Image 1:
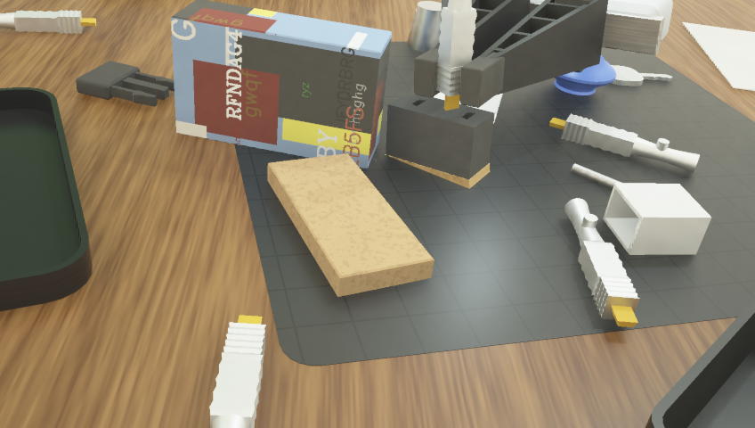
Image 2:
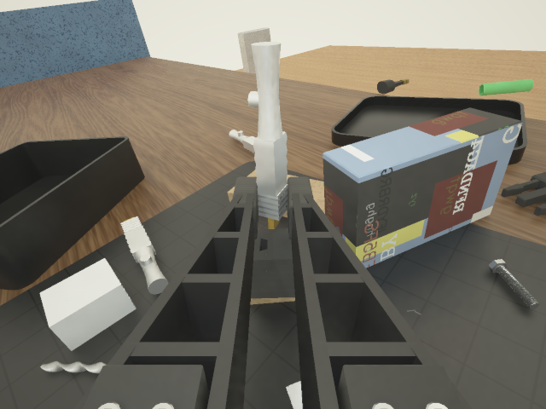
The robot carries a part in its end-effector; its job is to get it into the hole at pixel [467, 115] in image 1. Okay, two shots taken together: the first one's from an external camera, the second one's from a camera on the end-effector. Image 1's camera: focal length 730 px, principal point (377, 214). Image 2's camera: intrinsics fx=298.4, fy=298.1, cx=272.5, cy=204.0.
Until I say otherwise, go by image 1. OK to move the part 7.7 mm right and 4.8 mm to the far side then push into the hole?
No. Turn the part 26° counterclockwise, as seen from its tail end. Then make that move, and push it straight in.
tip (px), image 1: (450, 108)
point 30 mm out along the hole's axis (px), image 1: (474, 49)
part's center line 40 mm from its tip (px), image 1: (458, 17)
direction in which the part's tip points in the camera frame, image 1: [-0.03, 0.86, 0.50]
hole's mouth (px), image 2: (263, 243)
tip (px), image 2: (274, 225)
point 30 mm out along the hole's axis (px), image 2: (259, 187)
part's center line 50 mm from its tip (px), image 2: (269, 119)
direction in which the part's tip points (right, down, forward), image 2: [0.04, 0.82, 0.57]
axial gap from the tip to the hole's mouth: 4.5 mm
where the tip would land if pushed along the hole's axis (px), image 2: (274, 232)
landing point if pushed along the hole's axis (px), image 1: (449, 117)
